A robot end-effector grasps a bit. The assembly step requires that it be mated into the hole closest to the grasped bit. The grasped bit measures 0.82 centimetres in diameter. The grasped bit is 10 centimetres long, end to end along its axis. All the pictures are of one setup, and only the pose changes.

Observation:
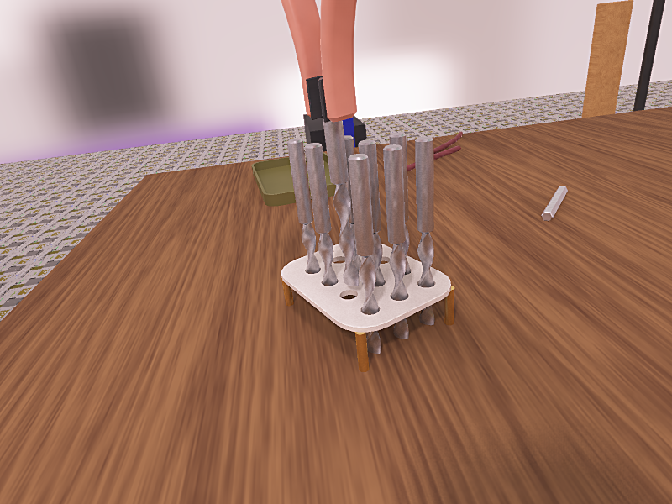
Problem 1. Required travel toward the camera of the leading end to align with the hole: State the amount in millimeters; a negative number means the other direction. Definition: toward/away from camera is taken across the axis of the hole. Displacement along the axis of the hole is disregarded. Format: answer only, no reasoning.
1.5
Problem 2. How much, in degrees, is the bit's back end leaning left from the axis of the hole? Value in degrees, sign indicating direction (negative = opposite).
1
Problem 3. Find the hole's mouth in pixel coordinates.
(348, 294)
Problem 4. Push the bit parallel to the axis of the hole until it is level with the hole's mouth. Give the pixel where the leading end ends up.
(352, 292)

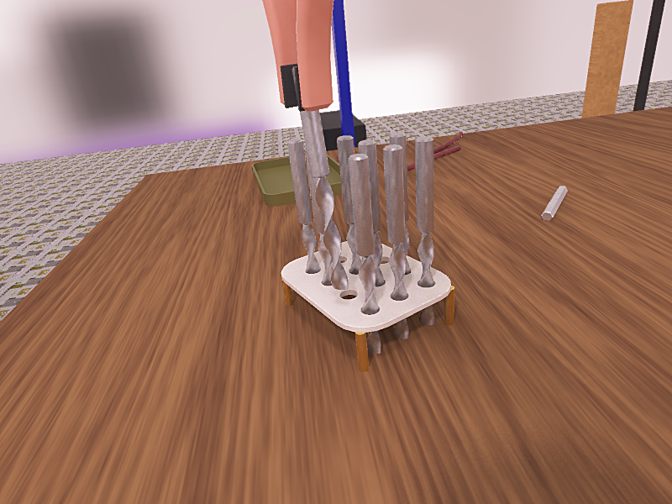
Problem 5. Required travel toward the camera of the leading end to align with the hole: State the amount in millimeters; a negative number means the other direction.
-11.3
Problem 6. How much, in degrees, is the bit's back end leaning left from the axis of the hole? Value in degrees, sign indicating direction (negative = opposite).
3
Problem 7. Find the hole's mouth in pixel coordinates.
(348, 294)
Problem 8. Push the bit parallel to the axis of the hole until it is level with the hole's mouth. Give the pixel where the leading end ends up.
(342, 307)

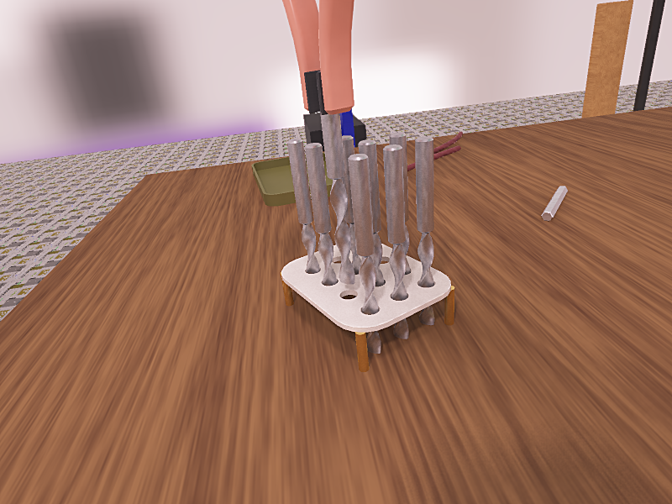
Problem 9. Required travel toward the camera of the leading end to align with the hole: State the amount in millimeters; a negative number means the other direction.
0.0
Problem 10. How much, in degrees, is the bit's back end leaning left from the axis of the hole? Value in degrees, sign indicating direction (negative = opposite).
0
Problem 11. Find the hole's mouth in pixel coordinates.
(348, 294)
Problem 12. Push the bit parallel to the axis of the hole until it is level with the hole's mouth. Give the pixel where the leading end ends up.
(348, 294)

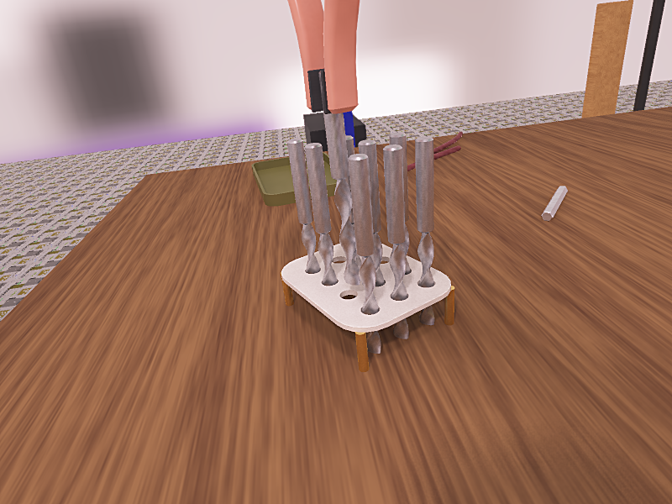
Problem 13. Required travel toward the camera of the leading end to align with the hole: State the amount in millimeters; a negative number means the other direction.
-2.3
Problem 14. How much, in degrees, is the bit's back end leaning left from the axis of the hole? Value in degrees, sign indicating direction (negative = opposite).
1
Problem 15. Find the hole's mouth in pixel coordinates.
(348, 294)
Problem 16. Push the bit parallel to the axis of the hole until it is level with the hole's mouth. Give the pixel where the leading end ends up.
(354, 296)
